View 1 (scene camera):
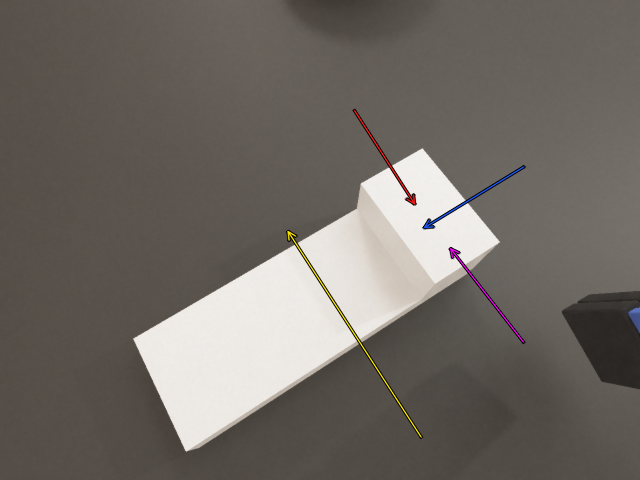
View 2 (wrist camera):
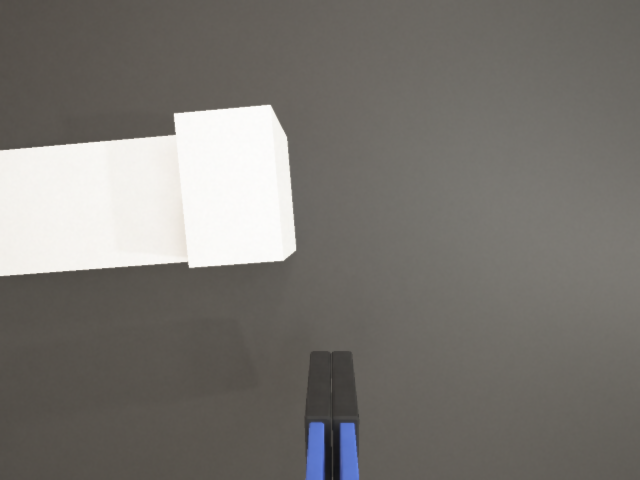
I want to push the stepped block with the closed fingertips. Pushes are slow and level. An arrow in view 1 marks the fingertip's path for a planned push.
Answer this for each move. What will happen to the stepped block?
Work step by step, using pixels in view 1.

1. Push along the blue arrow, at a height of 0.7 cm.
Center of mass: (335, 287)
Path: (523, 166) to (424, 227)
Looking along the push, its line passes 0.3 cm right of the center of mass.
That leaves almost no lever to turn it.
Answer: It slides along with almost no turn.
